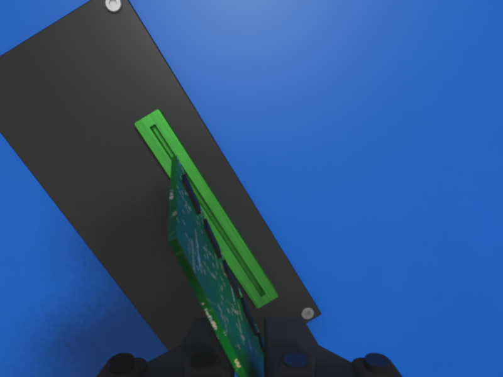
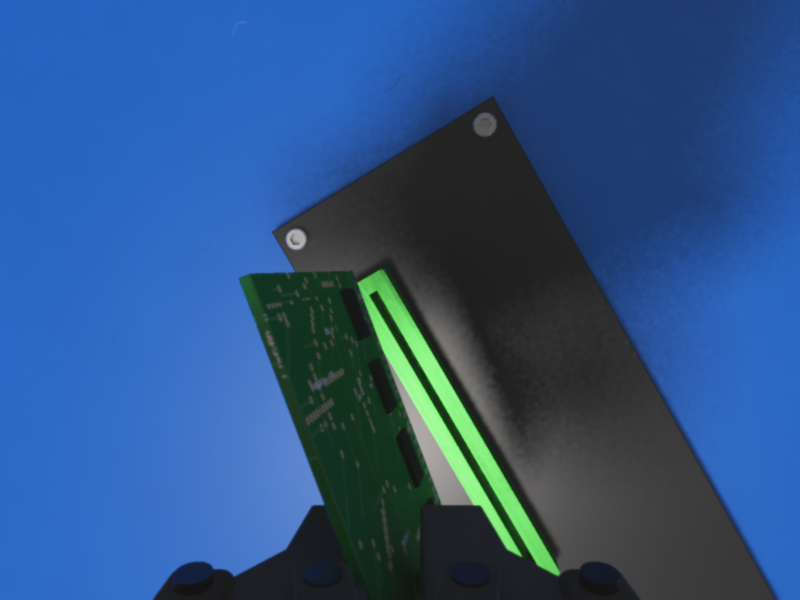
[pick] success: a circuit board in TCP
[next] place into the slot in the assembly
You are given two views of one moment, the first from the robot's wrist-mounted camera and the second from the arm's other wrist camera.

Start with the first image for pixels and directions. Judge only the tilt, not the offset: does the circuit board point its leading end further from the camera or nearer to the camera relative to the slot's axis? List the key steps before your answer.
If it were straight, the circuit board would be seen about 26° from end-on
It's seen about 31° from end-on
Its tail end leans 31 - 26 = 5° further from the camera, so its leading end points nearer to the camera
=> Nearer
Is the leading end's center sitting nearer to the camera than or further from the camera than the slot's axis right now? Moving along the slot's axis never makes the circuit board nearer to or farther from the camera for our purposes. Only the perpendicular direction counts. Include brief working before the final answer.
The first image: leading end at [231, 277], slot at [211, 216]
The second image: leading end at [425, 471], slot at [455, 433]
Let g be the gap along the axis, d the offset away from the first image's camera, and s the offset to the right in the first image
s ≈ 3.7 mm
In the first image it looks 20.0 mm out along the axis: 0.3 g + 0.95 d - 0.03 s = 20.0
In the second image it looks 8.3 mm out along the axis: 0.33 g - 0.92 d + 0.2 s = 8.3
Solving: g = 43.6 mm, d = 7.4 mm
=> Further
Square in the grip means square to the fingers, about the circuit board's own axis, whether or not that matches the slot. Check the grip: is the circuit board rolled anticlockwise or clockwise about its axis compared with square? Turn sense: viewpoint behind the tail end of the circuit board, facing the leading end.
Anticlockwise
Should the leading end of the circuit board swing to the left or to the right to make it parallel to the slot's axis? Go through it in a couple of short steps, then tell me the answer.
Leading end at [231, 277]
30 mm back along its center line: [245, 337]
If it were straight, that would be at [240, 329]
The difference has a component of 3.7 px to the right
At about 3.99 px/mm, that's 3.7 / 3.99 = 0.9 mm
Its tail end leans asin(0.9 / 30) = 2° that way, so its leading end points to the left
=> Right
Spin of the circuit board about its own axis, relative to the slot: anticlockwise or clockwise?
Clockwise
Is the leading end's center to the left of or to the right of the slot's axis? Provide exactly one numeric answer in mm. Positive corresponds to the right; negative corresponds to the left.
3.7
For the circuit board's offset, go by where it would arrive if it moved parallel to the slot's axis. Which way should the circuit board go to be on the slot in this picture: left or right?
left
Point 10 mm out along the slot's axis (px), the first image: [212, 223]
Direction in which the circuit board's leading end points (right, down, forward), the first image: [-0.16, -0.32, 0.93]
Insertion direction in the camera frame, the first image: [-0.12, -0.24, 0.96]
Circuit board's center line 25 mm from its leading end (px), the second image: [407, 517]
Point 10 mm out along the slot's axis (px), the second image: [453, 446]
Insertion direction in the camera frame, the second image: [0.12, -0.14, 0.98]
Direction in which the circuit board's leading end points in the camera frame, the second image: [0.16, -0.05, 0.99]
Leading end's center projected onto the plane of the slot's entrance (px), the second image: [438, 407]
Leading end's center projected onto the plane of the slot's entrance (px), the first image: [222, 231]
